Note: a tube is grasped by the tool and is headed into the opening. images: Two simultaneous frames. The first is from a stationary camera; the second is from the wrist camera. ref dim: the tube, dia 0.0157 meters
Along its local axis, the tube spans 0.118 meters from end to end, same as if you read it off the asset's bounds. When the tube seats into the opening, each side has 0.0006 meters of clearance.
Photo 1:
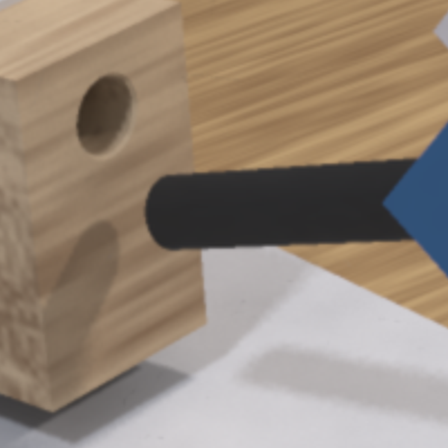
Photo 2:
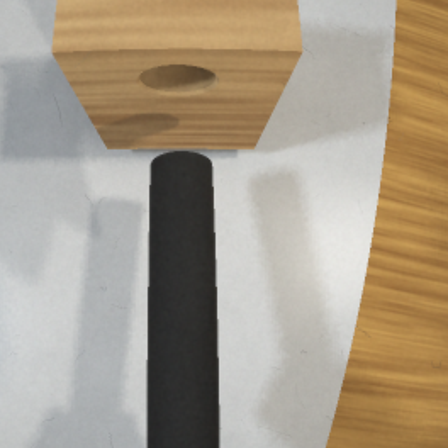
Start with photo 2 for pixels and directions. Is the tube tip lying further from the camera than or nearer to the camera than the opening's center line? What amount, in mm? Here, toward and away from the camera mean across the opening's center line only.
further, 19 mm
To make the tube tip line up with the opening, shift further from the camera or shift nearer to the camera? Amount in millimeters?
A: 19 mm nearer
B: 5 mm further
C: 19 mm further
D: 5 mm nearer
A
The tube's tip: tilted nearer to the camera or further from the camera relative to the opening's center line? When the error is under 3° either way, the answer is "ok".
further
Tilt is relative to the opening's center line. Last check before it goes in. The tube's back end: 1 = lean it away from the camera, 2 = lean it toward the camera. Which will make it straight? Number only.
1
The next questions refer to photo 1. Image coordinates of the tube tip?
(171, 212)
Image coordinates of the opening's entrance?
(107, 116)
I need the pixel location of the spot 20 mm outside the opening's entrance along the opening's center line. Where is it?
(179, 135)
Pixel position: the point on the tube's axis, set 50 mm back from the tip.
(354, 202)
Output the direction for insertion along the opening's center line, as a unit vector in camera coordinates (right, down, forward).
[-0.68, -0.27, 0.69]
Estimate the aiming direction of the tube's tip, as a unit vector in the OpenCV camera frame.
[-0.63, -0.03, 0.78]
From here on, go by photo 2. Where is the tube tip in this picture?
(181, 166)
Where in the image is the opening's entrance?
(177, 81)
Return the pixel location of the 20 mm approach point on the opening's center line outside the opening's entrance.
(177, 168)
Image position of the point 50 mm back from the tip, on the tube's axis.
(182, 369)
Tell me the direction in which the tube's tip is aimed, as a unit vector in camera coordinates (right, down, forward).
[0.00, -0.92, 0.39]
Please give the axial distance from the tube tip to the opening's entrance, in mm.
15 mm
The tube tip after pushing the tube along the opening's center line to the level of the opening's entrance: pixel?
(181, 108)
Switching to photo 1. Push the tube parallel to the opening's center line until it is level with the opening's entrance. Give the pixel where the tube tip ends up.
(117, 197)
